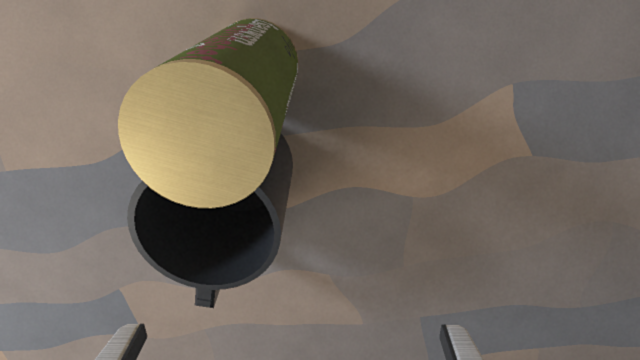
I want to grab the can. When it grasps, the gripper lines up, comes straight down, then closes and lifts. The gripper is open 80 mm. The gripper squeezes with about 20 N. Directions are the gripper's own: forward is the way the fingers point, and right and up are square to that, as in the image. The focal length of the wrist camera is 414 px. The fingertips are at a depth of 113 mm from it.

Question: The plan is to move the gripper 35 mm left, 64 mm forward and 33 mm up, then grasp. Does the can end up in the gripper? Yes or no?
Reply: Yes
